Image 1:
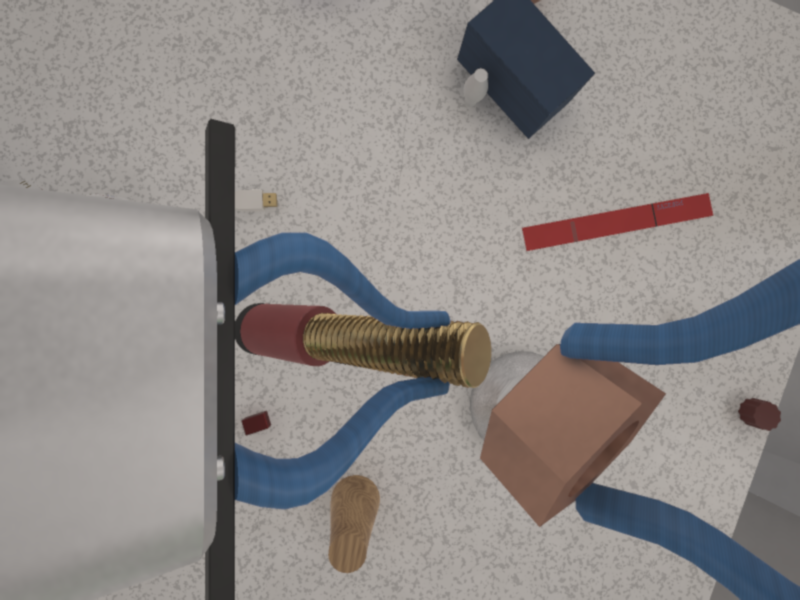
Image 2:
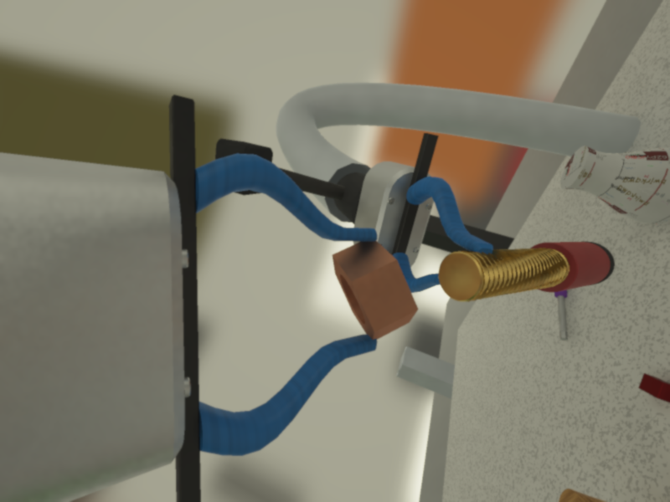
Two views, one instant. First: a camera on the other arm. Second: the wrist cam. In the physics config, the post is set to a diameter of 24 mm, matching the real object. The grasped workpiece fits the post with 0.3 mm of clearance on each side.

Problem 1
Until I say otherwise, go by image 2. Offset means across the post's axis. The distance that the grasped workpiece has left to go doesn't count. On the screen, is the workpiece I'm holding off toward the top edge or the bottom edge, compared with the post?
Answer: top
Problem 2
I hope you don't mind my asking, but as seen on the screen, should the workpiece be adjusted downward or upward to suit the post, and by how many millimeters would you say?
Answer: Downward, 1.6 mm
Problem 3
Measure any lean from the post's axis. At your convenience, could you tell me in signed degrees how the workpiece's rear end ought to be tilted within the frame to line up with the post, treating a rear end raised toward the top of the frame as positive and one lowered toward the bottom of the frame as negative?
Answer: +20°
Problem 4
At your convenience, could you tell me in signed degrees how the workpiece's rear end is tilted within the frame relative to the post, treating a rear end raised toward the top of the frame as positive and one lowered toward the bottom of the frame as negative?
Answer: -20°
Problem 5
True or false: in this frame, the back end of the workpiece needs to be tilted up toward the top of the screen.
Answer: True
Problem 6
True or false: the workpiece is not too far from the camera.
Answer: False
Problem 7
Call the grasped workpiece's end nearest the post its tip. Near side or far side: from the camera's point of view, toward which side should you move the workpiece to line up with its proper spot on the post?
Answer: Near side
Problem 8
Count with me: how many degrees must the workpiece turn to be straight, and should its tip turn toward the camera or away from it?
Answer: 26 degrees, away from the camera.
